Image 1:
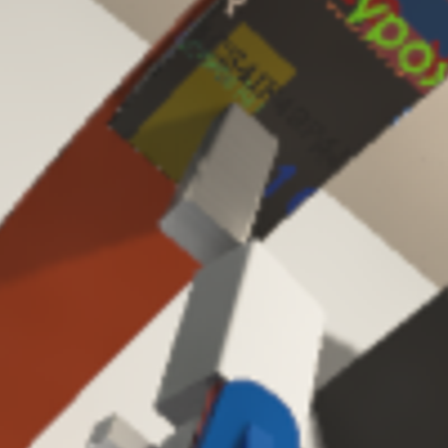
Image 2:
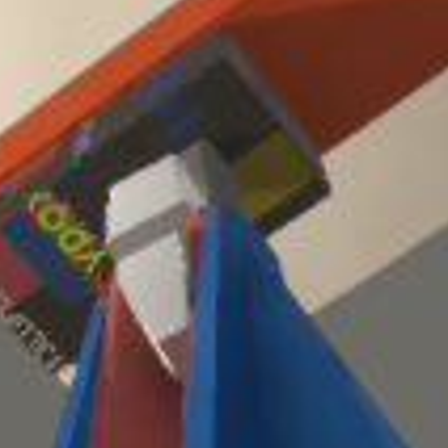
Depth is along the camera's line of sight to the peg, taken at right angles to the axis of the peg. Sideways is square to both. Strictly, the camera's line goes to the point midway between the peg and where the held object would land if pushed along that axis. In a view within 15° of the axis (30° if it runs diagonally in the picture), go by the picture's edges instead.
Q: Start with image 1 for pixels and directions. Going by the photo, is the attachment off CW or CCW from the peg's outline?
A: It's off 10° CW.
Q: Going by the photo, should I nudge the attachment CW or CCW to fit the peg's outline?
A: Nudge it 10° CCW.
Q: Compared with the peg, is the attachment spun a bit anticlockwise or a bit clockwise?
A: clockwise
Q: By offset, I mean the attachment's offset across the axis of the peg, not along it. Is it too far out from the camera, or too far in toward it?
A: Too far out from the camera, 4.3 mm.
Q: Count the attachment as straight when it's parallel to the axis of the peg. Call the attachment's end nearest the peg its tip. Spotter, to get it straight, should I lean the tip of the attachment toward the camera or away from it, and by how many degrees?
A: Away from the camera, 10°
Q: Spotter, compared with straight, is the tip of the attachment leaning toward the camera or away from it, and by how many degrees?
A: Toward the camera, 10°
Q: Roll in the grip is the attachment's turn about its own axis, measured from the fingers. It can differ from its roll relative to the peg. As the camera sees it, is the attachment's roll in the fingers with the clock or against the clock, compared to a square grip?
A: with the clock
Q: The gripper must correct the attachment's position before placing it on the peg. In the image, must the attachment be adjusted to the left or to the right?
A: To the left
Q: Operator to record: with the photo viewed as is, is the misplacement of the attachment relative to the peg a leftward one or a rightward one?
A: Rightward
